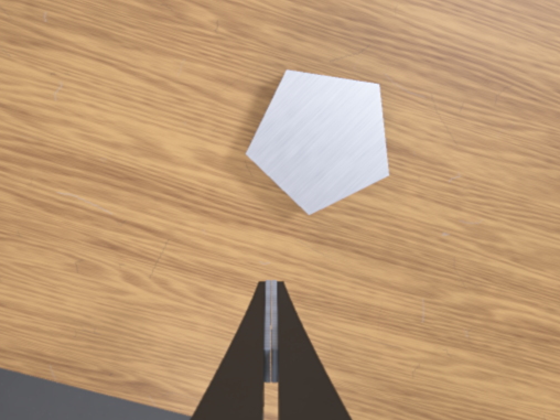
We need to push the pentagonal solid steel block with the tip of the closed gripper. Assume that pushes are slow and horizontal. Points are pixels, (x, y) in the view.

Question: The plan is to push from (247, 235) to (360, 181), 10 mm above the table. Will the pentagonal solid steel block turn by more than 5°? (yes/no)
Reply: yes
